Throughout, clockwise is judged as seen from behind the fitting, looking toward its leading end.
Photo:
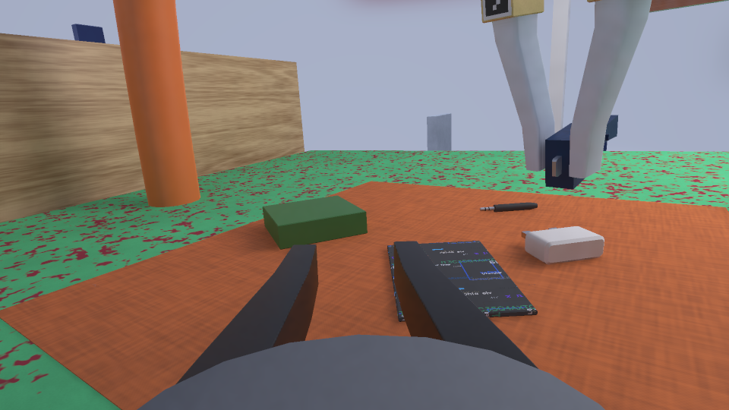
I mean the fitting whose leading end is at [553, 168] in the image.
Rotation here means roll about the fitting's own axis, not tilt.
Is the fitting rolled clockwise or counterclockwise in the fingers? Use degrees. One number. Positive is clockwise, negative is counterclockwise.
0
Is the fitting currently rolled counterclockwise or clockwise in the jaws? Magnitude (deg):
0°
